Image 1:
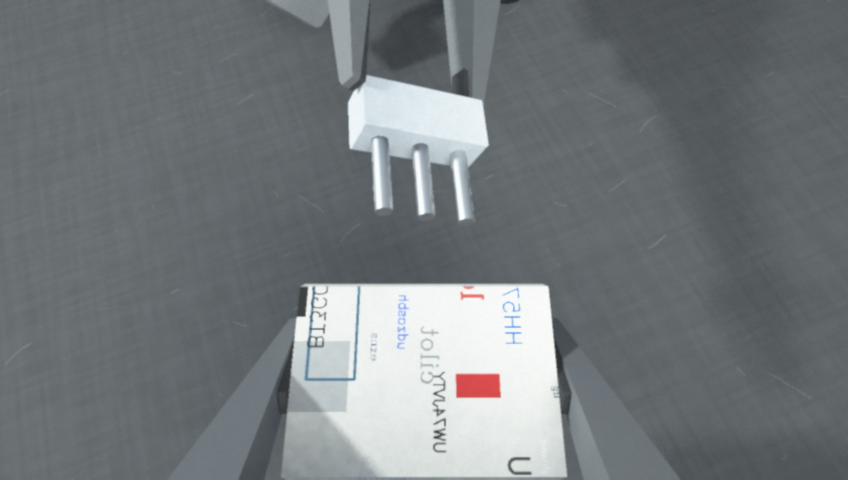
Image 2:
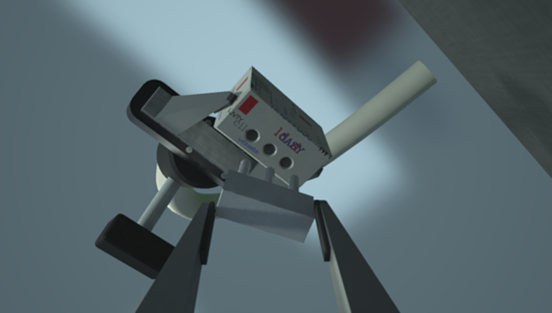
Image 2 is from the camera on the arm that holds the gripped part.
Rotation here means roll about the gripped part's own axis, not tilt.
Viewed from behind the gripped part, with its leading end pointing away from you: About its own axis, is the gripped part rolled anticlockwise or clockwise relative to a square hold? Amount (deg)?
Clockwise, 19.0°
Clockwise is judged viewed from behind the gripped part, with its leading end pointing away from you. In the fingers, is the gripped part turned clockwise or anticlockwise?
Clockwise
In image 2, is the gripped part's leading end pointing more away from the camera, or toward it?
Away
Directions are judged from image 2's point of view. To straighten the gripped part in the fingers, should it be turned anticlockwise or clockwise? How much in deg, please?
Anticlockwise, 19.0°
